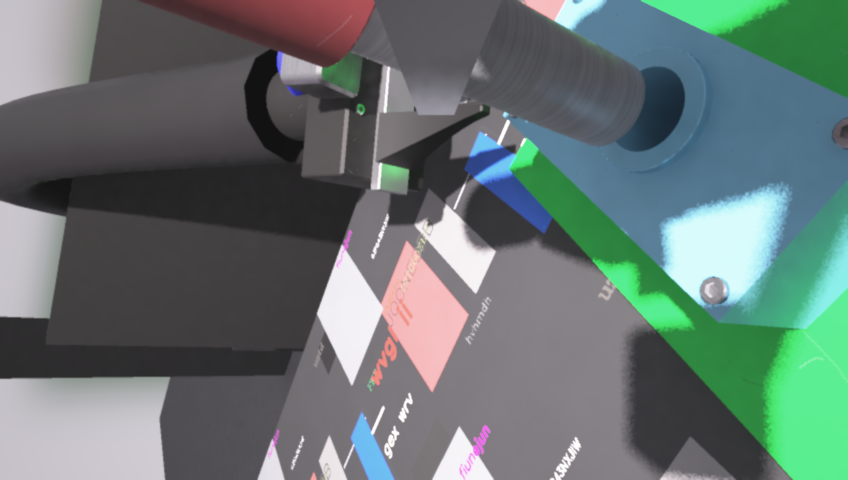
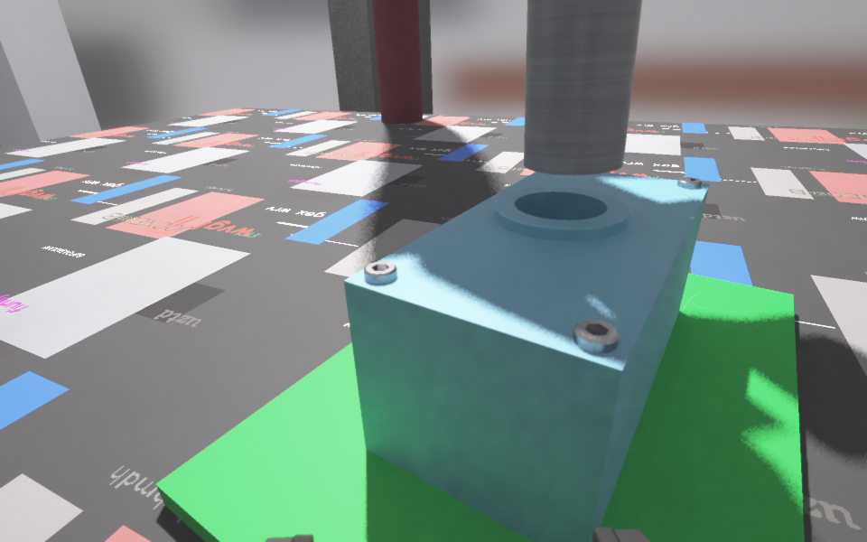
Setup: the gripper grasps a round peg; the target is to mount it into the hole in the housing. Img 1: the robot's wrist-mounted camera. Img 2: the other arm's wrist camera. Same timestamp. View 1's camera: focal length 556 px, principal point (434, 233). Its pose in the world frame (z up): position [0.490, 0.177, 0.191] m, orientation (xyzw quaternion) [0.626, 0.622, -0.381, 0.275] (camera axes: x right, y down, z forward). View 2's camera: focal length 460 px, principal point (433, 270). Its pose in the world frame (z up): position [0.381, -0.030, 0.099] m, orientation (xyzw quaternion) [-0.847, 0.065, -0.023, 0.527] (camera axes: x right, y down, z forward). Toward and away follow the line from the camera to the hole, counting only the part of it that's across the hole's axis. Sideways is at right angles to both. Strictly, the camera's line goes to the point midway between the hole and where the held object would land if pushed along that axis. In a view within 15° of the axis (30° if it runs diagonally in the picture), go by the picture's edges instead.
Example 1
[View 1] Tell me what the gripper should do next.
Swing the round peg's rear end 2° down in the image, pivoting on its leading end. Move the round peg 2.5 mm up in the image and 2.9 mm closer to the camera. Then push it straight in.
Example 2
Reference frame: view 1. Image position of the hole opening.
(644, 109)
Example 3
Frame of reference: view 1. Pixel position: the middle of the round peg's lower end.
(606, 103)
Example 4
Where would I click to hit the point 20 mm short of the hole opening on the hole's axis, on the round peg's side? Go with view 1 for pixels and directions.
(598, 89)
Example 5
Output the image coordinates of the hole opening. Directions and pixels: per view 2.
(559, 204)
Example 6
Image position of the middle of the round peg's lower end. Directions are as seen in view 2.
(572, 163)
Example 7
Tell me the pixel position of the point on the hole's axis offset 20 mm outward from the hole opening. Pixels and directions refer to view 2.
(567, 128)
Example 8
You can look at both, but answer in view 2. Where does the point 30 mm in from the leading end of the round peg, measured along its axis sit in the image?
(581, 30)
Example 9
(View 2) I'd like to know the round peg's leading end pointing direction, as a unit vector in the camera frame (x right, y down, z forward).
[0.06, 0.90, 0.43]
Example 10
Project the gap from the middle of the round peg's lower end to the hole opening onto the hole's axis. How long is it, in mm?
12.0 mm
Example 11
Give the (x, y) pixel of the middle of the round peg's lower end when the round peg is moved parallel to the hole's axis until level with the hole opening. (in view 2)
(567, 208)
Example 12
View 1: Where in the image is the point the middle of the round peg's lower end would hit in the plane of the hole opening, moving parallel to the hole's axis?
(633, 114)
